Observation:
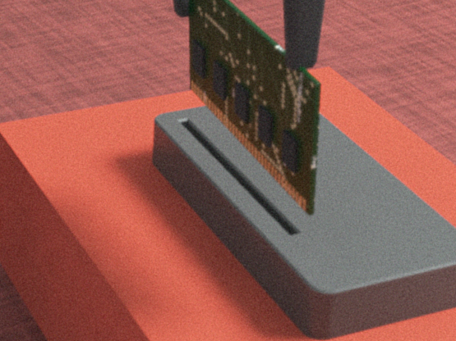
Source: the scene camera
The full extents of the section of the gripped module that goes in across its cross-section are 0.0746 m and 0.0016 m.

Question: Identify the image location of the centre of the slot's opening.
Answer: [234, 172]
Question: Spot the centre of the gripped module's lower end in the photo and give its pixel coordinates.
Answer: [247, 147]
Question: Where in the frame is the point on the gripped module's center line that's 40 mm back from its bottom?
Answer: [249, 26]
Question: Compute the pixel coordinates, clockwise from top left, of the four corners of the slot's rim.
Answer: [180, 121], [187, 119], [297, 231], [289, 232]
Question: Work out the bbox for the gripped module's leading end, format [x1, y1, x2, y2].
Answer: [191, 90, 311, 213]
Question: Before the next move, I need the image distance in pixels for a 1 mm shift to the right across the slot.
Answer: 3.2
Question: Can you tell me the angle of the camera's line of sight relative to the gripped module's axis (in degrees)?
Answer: 56°
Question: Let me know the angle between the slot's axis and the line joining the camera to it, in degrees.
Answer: 60°
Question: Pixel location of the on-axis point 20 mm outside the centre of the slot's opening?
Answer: [239, 115]
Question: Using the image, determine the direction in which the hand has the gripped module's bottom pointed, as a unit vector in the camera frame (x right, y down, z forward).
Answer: [0.06, 0.78, 0.62]
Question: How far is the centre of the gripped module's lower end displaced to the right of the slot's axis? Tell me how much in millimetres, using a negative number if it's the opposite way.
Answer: 3.1
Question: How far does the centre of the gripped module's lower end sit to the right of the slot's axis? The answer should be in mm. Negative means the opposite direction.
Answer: 3.1
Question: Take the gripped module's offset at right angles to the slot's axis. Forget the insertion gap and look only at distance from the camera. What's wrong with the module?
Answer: Too close to the camera.
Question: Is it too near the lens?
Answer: Yes
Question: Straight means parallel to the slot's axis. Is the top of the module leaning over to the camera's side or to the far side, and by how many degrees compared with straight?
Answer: To the camera's side, 5 degrees.
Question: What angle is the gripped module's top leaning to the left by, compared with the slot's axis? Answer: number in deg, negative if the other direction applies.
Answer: 4
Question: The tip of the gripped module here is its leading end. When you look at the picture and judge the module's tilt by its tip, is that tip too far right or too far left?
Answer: The tip is too far right.
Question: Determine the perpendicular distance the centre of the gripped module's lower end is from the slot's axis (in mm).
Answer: 20.2 mm
